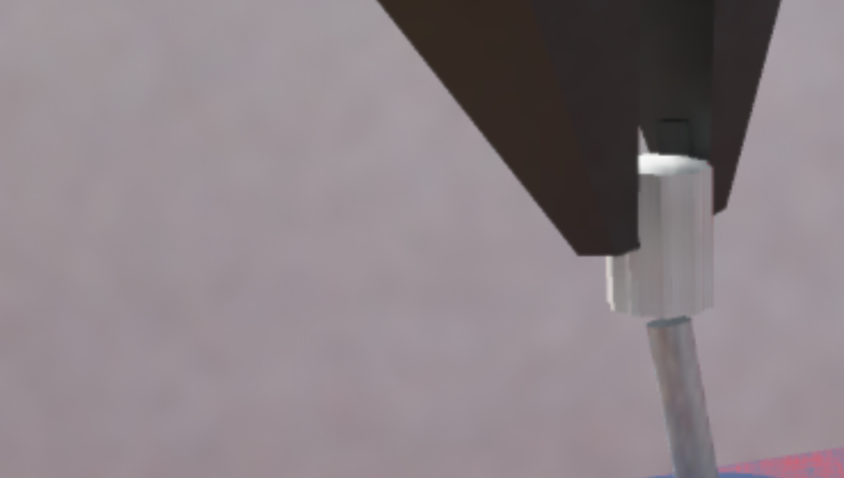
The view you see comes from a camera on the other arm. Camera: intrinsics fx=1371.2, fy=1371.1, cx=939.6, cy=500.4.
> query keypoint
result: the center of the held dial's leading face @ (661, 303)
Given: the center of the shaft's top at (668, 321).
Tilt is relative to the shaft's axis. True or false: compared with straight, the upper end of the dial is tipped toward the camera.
True
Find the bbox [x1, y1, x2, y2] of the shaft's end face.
[645, 315, 691, 327]
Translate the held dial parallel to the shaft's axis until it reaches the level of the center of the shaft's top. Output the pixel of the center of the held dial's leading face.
(664, 320)
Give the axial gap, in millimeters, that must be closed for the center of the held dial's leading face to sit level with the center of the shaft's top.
2.9 mm
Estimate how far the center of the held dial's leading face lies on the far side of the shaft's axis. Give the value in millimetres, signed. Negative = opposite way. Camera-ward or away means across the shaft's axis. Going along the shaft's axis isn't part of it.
1.1
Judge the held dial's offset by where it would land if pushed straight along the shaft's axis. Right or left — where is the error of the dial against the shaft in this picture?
Left
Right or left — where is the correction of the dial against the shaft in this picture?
Right
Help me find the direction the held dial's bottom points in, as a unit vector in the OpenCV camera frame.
[-0.05, 0.91, 0.41]
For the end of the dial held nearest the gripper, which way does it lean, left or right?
right
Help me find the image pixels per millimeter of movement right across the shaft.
6.2
